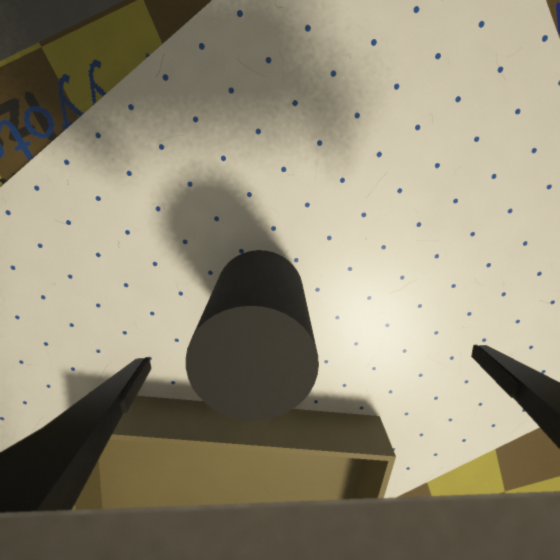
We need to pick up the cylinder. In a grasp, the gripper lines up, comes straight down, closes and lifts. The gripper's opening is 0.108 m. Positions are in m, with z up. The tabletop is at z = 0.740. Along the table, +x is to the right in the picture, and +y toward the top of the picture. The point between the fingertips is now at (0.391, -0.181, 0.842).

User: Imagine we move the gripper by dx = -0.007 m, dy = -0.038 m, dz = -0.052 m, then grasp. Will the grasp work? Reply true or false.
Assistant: false

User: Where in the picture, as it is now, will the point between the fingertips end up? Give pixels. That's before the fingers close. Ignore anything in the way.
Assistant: (285, 364)

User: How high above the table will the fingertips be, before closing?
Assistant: 0.050 m

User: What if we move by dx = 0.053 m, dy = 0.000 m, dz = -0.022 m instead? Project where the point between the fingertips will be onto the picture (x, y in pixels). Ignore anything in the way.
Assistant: (438, 325)

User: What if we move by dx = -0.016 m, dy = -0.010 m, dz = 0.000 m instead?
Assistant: (265, 382)
